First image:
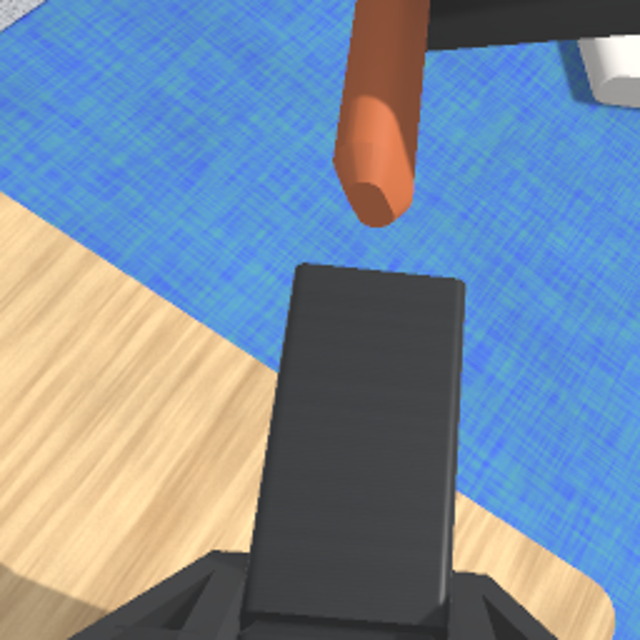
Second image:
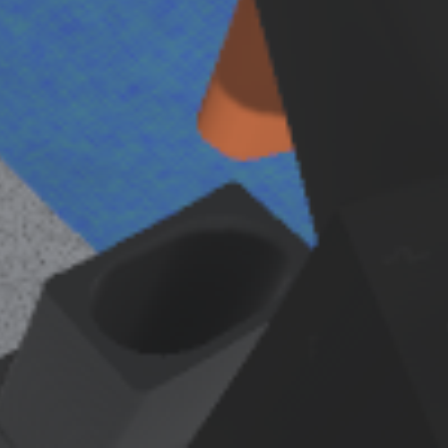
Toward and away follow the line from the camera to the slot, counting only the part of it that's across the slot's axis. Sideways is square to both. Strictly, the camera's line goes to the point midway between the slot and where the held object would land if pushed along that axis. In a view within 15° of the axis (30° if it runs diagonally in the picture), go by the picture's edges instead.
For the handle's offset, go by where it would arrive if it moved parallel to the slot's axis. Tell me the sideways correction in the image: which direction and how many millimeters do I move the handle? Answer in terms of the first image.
Right, 2.1 mm
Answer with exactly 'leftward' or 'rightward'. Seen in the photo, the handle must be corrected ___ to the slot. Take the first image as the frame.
rightward
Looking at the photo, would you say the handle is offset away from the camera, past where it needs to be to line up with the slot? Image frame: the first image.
Yes
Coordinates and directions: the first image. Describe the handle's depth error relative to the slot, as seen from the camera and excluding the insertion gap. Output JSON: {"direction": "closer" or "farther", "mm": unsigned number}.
{"direction": "farther", "mm": 3.9}
